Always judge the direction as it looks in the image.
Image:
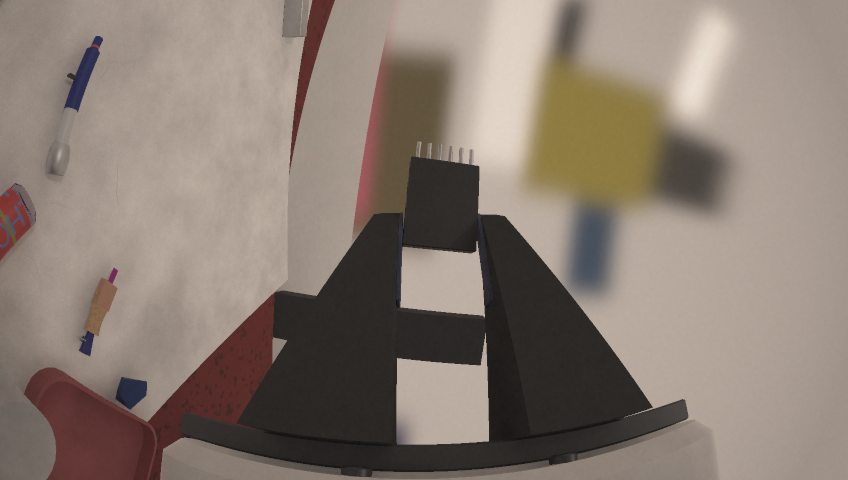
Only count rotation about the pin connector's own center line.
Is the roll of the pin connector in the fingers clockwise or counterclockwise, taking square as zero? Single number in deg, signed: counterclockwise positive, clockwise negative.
-6
